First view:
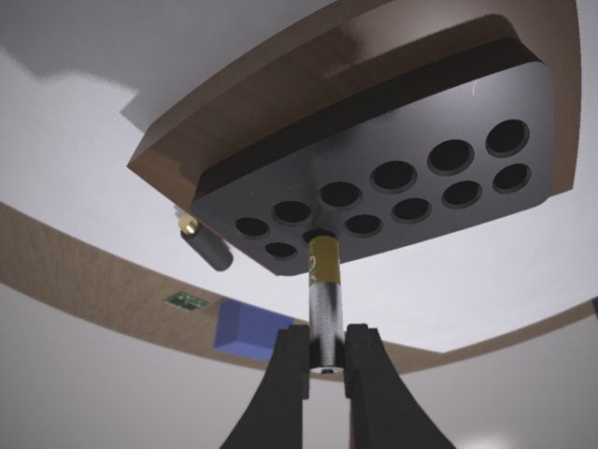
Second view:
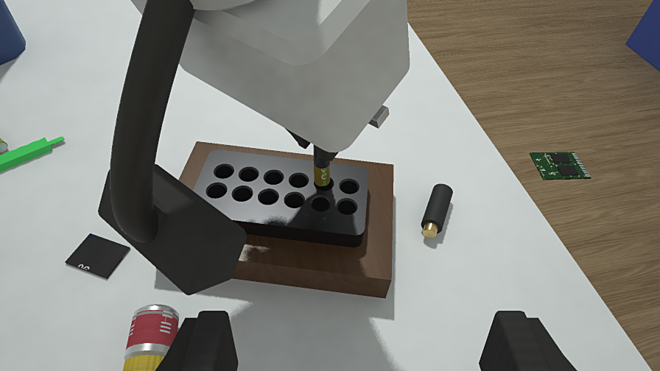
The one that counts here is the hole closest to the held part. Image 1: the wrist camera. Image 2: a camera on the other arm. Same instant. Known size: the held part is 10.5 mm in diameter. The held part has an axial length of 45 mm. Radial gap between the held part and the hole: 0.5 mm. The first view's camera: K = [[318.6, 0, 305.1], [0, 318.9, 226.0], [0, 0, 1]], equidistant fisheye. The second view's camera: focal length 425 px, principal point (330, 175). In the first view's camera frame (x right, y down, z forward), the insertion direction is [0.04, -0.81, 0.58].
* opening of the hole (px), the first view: (319, 240)
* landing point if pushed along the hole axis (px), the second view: (321, 182)
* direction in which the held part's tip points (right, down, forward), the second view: [-0.01, 0.67, 0.74]
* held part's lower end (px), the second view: (322, 180)
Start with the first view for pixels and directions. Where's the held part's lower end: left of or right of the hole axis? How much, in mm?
right, 1.6 mm
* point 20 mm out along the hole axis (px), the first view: (317, 292)
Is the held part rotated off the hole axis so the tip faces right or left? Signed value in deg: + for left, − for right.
2
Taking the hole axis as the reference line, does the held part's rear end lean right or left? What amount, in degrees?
right, 2 degrees
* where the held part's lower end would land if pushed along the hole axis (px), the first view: (323, 240)
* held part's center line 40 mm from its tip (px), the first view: (327, 357)
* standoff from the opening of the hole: 1.3 mm
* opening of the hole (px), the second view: (323, 183)
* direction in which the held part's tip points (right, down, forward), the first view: [0.00, -0.80, 0.59]
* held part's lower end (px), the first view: (323, 243)
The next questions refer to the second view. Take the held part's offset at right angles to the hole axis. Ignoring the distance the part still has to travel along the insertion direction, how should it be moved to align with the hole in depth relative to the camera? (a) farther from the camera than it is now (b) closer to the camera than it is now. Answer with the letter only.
b
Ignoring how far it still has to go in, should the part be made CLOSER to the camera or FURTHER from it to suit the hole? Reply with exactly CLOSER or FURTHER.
CLOSER
